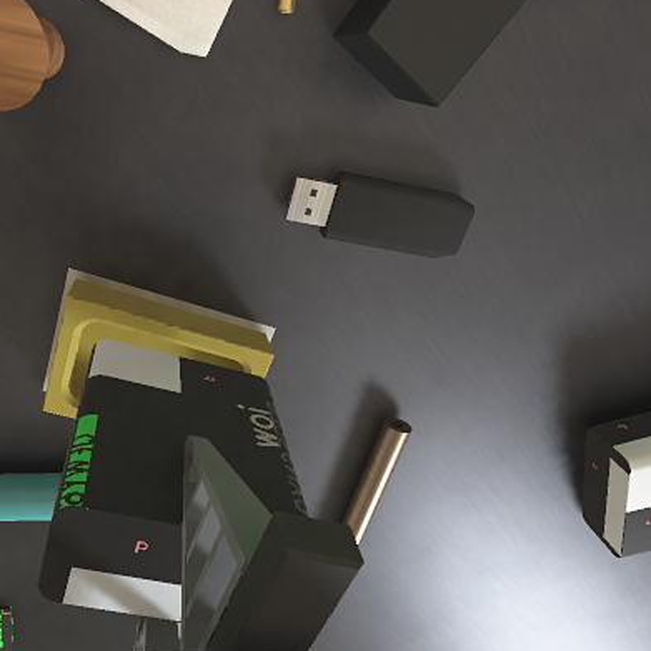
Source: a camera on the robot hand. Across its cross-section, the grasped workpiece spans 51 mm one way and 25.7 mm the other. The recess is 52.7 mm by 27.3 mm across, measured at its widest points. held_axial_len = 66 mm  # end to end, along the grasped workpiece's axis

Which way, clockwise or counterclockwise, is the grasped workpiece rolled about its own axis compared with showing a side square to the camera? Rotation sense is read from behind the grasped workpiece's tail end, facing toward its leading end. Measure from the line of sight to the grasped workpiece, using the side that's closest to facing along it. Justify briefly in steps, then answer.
Across its leading end, its midline runs from x=86, y=376 to x=257, y=415
Square to the camera, that would run from x=85, y=398 to x=263, y=394
So it's rolled about 17° clockwise
=> Clockwise
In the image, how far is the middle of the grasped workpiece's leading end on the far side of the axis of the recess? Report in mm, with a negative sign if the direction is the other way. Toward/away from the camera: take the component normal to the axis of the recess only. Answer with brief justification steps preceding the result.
Leading end at x=174, y=396, recess at x=156, y=383
Gap along the axis ≈ 16.0 mm
Pushed straight in, it lands at x=173, y=373
Its miss has a component of 9.9 px to the near side
Scale that way ≈ 2.91 px/mm
Offset = 9.9 / 2.91 = 3.4 mm
=> -3.4
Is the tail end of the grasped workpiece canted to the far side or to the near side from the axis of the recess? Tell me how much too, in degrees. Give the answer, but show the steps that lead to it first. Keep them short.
If it were straight, the grasped workpiece would be seen about 27° from end-on
It's seen about 31° from end-on
Its tail end leans 31 - 27 = 4° to the far side, so its leading end points to the near side
=> 4 degrees to the far side
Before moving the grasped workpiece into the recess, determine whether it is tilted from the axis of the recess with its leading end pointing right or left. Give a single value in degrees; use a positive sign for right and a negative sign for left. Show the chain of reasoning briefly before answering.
Leading end at x=174, y=396
50 mm back along its center line: x=178, y=516
If it were straight, that would be at x=179, y=503
The difference has a component of 1.1 px left
At about 4.72 px/mm, that's 1.1 / 4.72 = 0.2 mm
Its tail end leans asin(0.2 / 50) = 0° that way
=> 0
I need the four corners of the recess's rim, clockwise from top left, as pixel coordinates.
x=83, y=320, x=250, y=366, x=222, y=438, x=64, y=399
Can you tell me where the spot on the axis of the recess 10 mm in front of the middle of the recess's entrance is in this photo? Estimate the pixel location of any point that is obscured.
x=156, y=397
